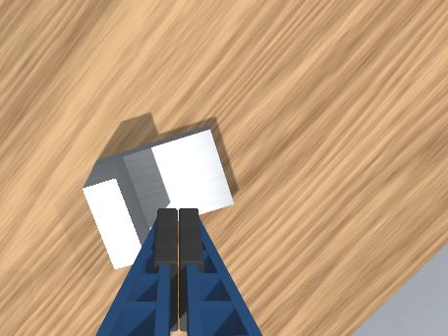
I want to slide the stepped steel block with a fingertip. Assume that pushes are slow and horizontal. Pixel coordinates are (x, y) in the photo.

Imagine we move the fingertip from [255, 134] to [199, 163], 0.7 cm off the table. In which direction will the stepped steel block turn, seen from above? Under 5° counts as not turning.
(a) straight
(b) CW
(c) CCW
a
